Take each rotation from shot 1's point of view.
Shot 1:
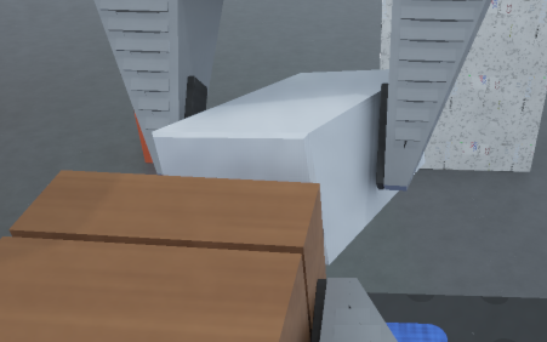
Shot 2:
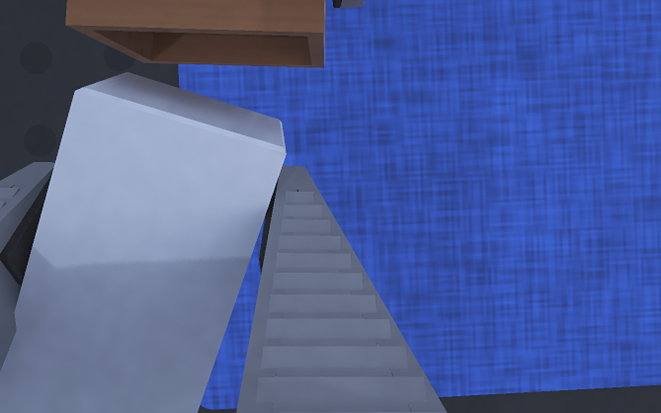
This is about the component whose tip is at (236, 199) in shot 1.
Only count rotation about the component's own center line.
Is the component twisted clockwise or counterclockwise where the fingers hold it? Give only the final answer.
counterclockwise
